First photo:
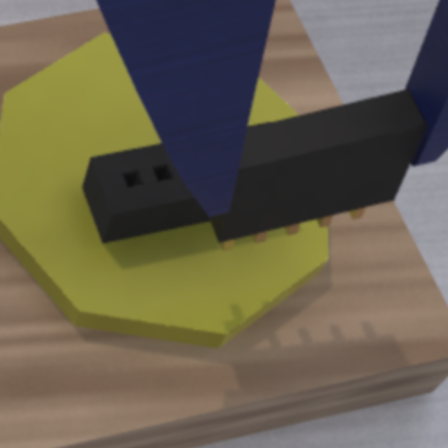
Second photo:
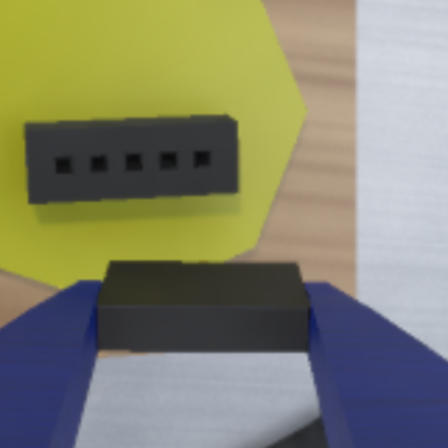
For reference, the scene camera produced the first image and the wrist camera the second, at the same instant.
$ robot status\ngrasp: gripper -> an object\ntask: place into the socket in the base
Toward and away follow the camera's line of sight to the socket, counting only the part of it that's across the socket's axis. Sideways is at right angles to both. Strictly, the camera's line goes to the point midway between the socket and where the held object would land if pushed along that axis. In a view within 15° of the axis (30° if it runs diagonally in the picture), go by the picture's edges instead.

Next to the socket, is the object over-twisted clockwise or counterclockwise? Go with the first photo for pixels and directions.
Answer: clockwise

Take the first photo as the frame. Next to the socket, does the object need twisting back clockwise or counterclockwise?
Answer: counterclockwise

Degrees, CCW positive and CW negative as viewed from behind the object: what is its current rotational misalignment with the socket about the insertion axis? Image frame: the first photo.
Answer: -2°

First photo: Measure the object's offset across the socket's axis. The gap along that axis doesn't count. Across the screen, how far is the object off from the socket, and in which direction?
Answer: 17.4 mm to the right

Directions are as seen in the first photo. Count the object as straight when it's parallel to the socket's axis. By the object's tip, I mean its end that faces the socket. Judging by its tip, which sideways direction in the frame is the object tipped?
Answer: Right

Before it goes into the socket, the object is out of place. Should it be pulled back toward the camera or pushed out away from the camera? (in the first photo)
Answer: Pushed out

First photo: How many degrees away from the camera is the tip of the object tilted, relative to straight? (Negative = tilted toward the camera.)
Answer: 7°

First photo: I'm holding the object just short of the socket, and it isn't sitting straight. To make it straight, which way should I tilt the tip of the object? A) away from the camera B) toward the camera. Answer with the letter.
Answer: B

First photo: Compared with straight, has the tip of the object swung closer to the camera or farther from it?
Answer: farther
